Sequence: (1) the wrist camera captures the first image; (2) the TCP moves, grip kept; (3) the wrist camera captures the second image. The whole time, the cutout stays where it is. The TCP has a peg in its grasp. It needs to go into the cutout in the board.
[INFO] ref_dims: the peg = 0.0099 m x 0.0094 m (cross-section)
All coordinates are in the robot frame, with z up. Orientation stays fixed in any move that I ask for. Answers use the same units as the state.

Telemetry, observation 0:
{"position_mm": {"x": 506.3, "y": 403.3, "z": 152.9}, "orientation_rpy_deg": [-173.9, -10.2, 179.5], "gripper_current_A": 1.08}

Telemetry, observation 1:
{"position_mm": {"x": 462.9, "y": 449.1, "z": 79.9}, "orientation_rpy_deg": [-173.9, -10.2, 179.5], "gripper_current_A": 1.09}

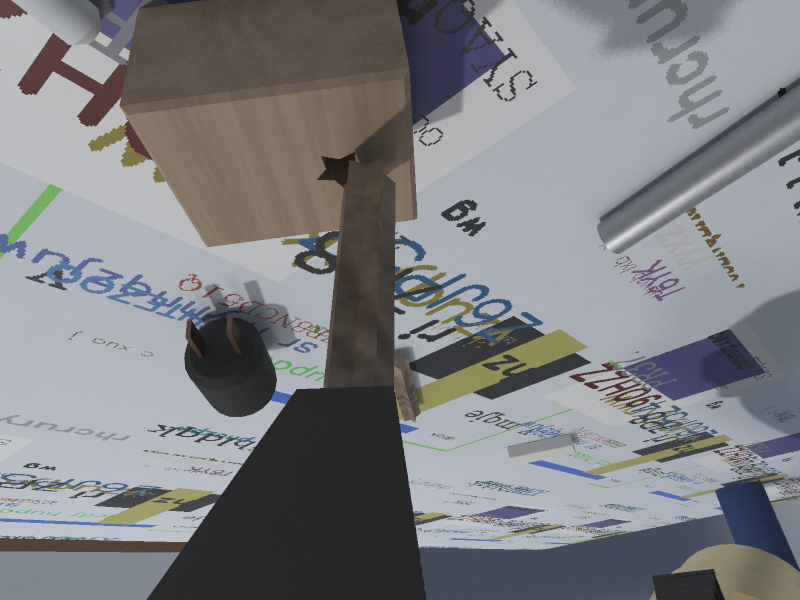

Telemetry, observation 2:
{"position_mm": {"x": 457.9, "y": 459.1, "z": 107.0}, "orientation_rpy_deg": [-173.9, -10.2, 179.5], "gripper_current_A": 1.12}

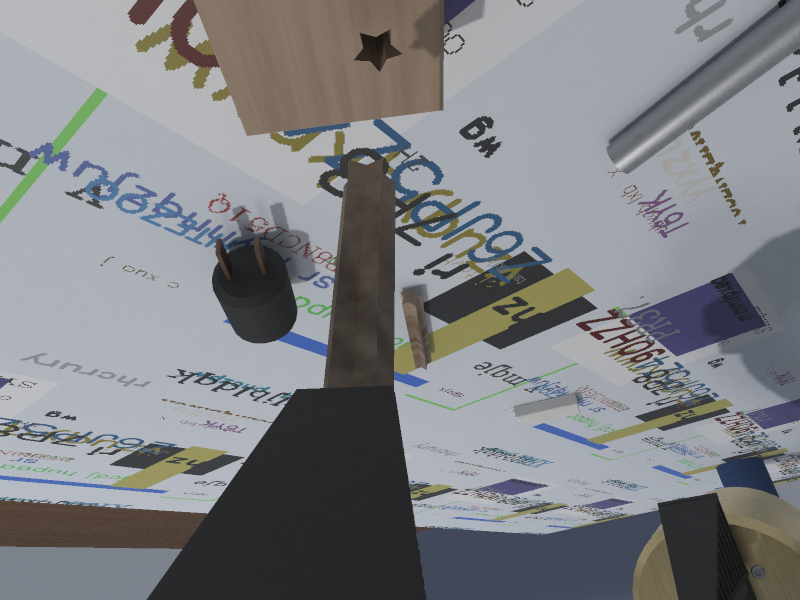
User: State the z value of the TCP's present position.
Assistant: 107.0 mm
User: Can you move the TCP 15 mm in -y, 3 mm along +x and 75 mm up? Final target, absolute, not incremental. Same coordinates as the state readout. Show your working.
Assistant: Now at {"x": 457.9, "y": 459.1, "z": 107.0}
Move by {"x": 3.0, "y": -15.0, "z": 75.0}
x: 457.9 + 3.0 = 460.9
y: 459.1 - 15.0 = 444.1
z: 107.0 + 75.0 = 182.0
=> {"x": 460.9, "y": 444.1, "z": 182.0}
